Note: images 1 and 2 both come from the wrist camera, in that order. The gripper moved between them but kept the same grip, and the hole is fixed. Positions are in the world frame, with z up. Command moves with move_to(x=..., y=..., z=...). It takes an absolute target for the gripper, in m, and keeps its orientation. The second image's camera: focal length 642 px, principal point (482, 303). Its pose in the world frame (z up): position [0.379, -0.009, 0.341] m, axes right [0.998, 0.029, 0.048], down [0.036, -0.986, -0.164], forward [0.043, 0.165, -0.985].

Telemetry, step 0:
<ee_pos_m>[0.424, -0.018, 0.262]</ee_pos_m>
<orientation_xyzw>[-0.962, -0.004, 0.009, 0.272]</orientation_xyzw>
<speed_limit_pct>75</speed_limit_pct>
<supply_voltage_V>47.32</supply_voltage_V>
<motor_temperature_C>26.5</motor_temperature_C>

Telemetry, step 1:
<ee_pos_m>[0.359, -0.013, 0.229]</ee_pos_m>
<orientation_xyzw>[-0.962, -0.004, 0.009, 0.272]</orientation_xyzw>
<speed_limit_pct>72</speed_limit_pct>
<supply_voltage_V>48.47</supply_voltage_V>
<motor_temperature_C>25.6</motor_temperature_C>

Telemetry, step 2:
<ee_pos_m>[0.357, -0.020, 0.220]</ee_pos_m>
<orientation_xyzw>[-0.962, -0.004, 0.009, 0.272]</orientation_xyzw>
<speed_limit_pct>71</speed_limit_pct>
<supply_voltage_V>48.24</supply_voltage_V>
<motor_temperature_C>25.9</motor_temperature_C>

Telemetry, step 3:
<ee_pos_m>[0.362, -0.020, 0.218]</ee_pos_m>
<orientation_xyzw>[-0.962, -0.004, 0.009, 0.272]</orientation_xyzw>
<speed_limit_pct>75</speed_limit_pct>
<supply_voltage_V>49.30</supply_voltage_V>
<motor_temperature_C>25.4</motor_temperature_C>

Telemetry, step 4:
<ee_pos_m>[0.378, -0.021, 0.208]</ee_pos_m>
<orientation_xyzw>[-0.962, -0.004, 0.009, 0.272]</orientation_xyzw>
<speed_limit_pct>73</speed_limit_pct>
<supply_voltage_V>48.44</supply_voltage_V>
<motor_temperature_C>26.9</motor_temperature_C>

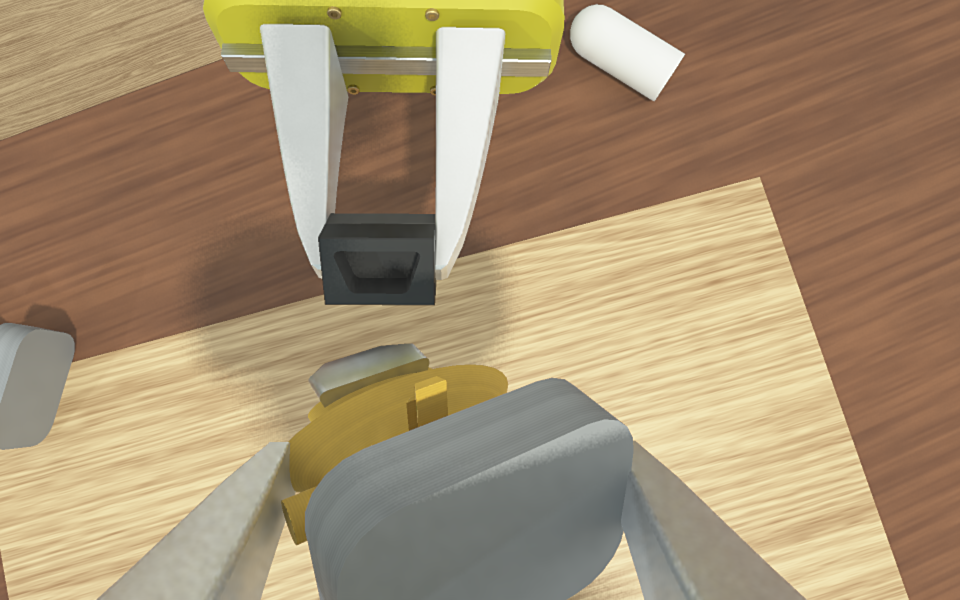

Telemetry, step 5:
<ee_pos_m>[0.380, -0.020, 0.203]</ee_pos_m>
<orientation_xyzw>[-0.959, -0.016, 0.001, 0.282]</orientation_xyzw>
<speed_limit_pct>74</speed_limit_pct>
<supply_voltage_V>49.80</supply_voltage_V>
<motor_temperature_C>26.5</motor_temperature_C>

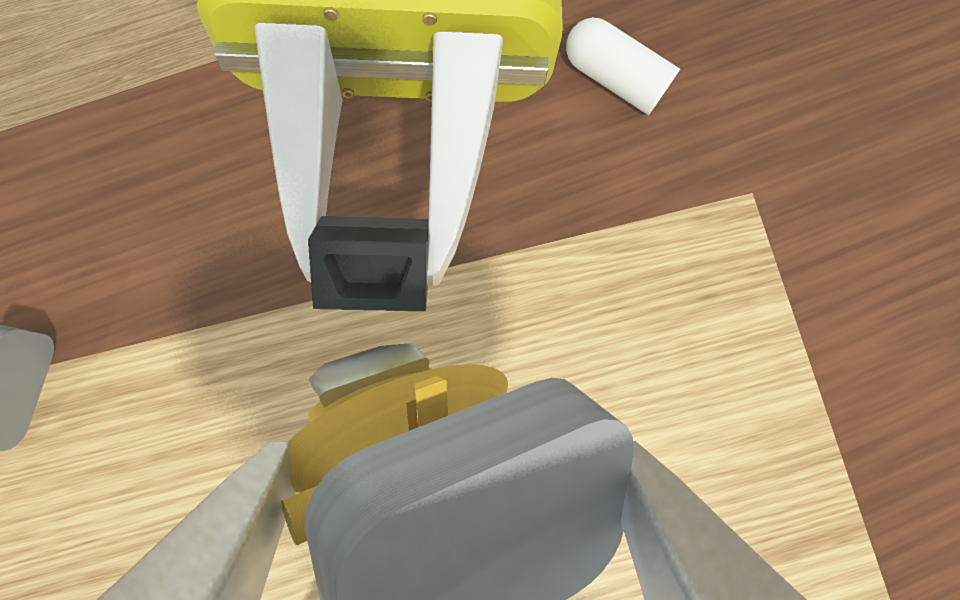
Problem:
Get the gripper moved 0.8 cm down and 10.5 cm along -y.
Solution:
move_to(x=0.380, y=-0.125, z=0.195)
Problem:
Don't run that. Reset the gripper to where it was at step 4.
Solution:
move_to(x=0.378, y=-0.021, z=0.208)
